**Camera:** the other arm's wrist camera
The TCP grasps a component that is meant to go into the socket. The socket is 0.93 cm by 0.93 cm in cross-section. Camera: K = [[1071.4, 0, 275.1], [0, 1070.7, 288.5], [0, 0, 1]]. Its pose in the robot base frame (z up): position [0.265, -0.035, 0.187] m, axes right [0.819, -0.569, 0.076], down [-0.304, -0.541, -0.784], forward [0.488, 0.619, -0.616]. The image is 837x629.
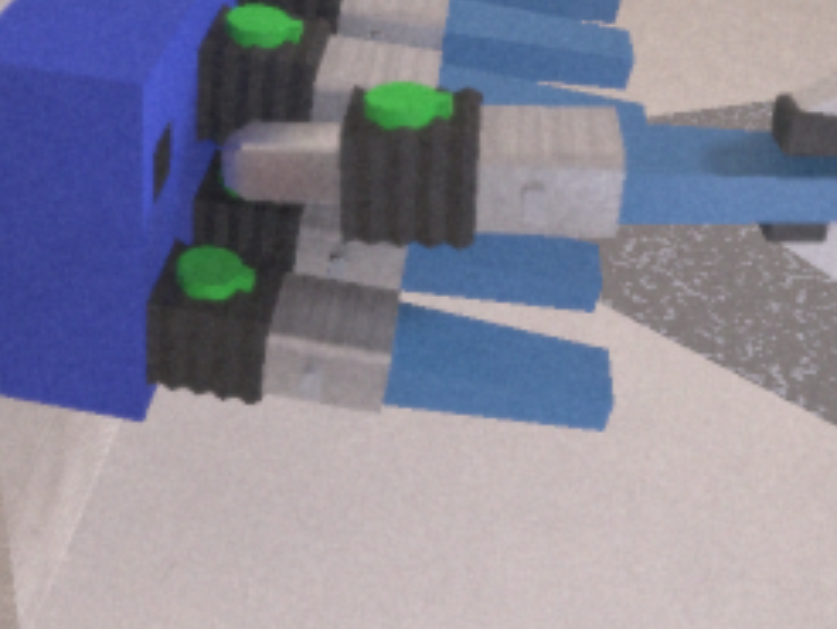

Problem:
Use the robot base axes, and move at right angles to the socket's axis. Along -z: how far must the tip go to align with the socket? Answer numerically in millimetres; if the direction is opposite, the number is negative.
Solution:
-1.2
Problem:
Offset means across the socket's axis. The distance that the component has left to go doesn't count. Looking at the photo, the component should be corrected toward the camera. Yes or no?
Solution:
Yes
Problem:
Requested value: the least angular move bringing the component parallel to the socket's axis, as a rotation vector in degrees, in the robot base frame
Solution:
[6, 6, 0]
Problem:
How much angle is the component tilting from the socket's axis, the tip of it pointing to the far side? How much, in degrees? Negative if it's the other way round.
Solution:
4.4
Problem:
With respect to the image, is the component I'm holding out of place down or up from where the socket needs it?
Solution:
up
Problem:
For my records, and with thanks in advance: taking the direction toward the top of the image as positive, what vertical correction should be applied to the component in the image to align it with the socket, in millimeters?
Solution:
-1.6 mm
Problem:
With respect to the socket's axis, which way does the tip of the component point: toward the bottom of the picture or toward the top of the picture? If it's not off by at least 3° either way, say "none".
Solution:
Down
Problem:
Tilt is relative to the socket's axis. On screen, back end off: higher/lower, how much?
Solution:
Higher, 7.3°
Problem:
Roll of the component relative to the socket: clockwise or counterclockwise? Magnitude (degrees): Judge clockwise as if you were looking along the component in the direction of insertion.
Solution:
3.8° clockwise
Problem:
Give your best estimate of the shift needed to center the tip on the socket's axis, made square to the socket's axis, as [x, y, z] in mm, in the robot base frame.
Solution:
[-3.5, -3.5, 1.2]
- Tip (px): [227, 160]
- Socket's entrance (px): [162, 160]
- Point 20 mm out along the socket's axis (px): [305, 184]
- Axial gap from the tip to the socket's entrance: 8.1 mm
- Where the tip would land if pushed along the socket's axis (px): [171, 150]
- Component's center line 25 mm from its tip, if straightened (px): [402, 188]
